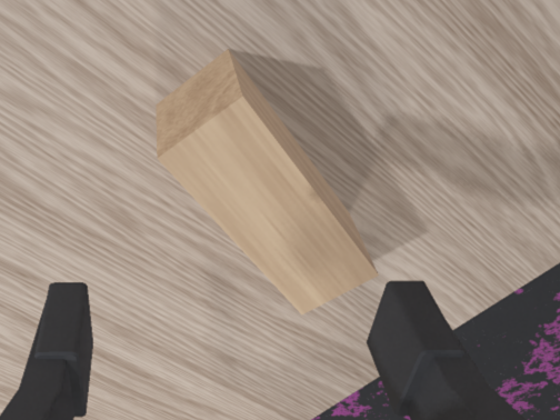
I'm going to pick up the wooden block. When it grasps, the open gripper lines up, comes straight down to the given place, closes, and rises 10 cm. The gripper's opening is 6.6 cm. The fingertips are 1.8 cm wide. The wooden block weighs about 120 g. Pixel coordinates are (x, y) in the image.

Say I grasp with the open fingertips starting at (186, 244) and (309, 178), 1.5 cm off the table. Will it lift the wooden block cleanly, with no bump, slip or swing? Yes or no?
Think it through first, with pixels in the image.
Way in: a finger hits the wooden block at (318, 204).
Answer: No
